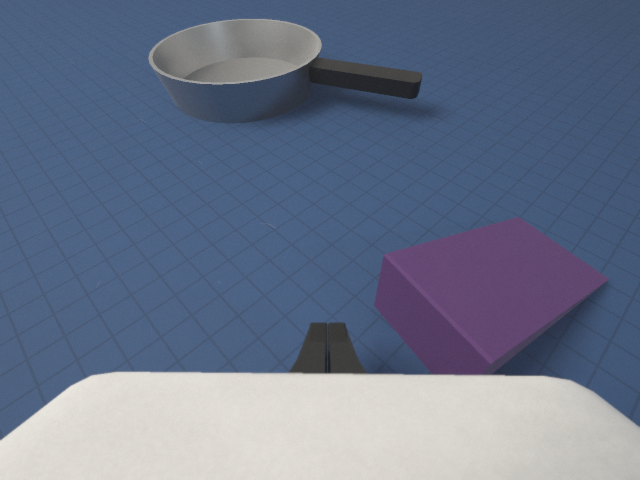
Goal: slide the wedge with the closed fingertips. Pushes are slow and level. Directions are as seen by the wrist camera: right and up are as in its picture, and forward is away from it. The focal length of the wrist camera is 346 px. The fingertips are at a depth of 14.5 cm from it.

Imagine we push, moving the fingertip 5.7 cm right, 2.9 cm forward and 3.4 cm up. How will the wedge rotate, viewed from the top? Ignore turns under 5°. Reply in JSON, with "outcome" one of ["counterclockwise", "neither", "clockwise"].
{"outcome": "clockwise"}

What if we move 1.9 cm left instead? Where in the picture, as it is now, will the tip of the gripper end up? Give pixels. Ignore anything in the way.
(282, 334)

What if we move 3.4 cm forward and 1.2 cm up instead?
(326, 292)

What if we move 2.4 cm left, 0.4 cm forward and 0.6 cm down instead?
(272, 345)

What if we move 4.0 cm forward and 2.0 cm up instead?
(326, 276)

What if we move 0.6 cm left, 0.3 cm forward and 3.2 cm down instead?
(313, 406)
